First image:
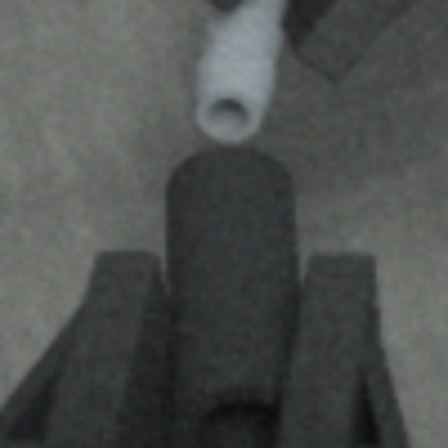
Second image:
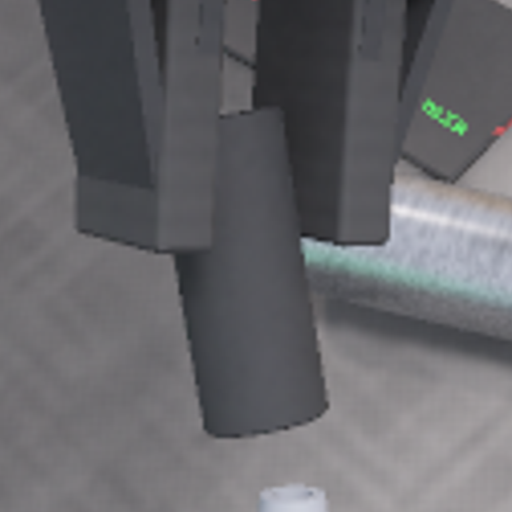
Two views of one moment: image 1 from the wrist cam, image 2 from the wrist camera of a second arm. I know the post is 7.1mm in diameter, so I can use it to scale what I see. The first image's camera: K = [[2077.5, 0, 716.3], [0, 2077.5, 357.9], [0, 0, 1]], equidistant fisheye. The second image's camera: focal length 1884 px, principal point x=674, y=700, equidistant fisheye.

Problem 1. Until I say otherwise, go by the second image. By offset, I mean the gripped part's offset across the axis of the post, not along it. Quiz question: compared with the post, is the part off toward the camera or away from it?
Away from it
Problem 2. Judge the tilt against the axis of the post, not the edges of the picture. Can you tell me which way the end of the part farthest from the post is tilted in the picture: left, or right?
Left
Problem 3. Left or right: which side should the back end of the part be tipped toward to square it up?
Right
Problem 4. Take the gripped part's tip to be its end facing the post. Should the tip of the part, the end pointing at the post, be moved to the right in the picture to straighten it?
No
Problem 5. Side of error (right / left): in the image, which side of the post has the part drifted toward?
Left
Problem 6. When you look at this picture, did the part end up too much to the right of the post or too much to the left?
left
